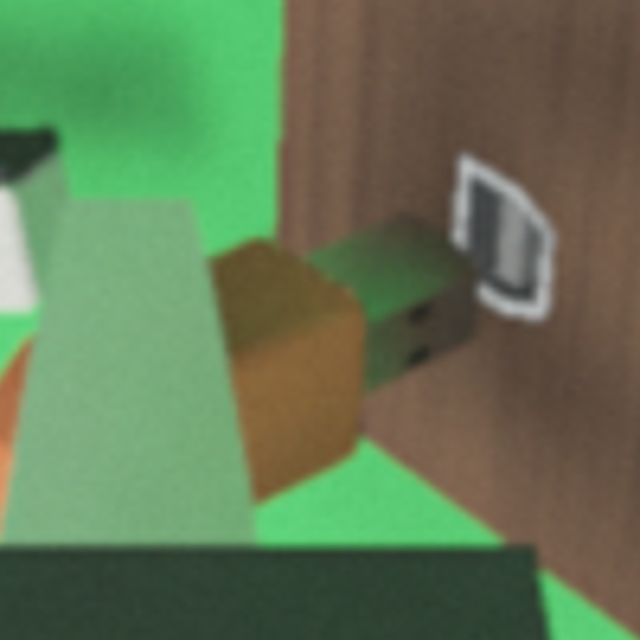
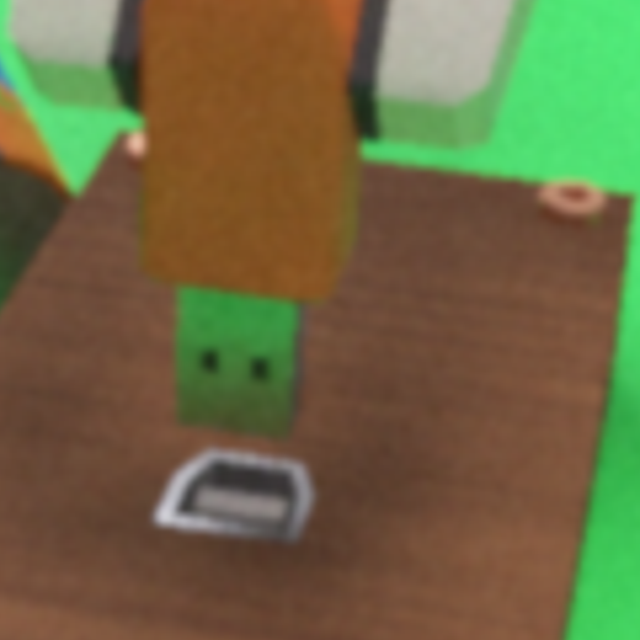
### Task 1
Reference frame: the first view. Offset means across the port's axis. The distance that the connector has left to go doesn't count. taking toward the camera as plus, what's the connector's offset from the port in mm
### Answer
+1 mm
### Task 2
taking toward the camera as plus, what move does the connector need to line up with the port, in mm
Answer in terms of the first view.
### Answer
-1 mm
